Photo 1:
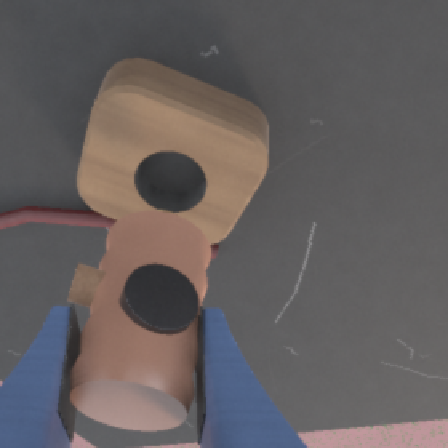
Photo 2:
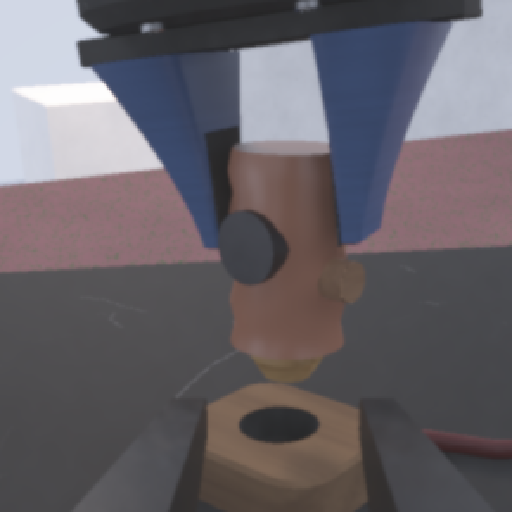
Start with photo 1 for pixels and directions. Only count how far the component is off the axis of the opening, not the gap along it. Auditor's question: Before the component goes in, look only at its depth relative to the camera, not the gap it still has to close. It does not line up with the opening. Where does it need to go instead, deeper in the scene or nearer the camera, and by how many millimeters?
Nearer the camera, 5.0 mm
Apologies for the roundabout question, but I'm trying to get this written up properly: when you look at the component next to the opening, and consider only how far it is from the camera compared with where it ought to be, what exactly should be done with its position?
Move it closer to the camera
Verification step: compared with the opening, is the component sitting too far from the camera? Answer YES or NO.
YES
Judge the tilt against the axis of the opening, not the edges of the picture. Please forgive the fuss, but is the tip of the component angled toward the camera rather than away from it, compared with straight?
Yes
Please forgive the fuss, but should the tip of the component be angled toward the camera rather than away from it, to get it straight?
No
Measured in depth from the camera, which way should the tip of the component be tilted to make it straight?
Away from the camera
